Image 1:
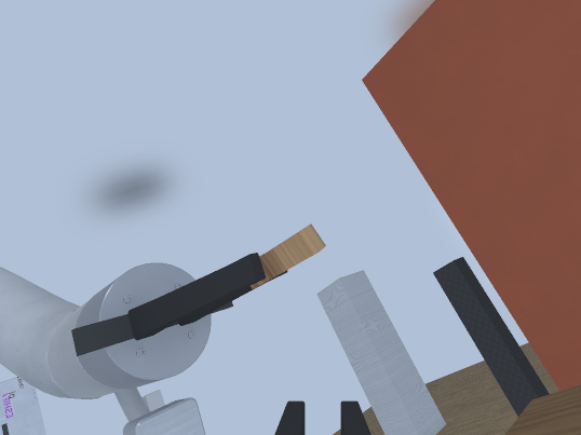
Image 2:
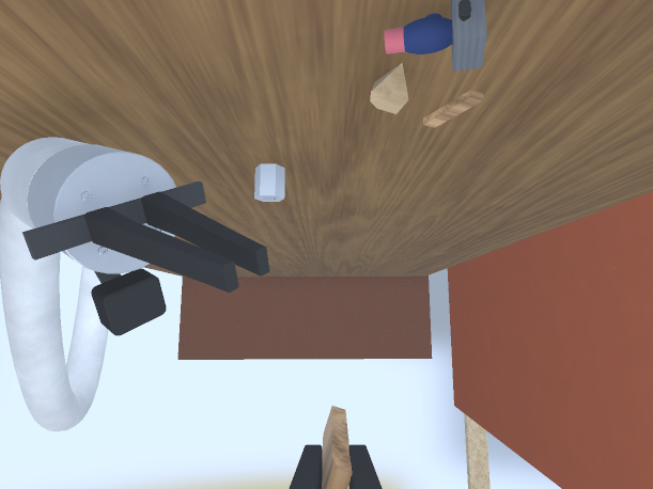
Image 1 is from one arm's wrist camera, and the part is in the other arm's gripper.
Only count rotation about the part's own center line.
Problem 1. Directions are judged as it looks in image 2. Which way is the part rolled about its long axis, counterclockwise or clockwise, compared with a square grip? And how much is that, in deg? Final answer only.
Clockwise, 18°
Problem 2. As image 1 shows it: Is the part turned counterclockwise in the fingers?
Yes
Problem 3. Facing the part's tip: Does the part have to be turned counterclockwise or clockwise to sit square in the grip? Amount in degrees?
Clockwise, 18°
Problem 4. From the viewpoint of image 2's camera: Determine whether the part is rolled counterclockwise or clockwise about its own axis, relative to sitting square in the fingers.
Clockwise
